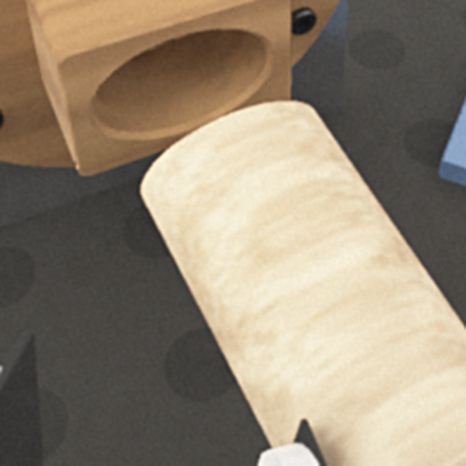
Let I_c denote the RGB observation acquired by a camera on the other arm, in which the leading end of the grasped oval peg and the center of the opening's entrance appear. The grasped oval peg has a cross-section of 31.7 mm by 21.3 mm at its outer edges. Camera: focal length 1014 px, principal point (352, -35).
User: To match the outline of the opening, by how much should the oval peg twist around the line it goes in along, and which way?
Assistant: Anticlockwise, 2°.

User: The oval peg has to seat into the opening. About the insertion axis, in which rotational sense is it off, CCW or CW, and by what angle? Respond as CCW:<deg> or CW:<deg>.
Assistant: CW:2

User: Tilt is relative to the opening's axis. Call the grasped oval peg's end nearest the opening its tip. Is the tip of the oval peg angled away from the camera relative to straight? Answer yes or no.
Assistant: no

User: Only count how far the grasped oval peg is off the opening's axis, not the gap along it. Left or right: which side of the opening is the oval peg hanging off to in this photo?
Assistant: right

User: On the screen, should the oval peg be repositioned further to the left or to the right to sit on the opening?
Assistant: It should be repositioned further to the left.

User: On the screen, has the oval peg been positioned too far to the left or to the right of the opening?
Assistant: It has been positioned too far to the right.

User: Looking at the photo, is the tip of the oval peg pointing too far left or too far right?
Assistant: It's pointing too far left.

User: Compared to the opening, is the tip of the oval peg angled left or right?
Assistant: Left.

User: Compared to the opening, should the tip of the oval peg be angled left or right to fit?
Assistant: Right.

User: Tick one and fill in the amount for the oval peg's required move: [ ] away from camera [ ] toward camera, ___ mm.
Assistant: Toward camera, 2.3 mm

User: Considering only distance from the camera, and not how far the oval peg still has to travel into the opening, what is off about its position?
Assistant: It is too far from the camera
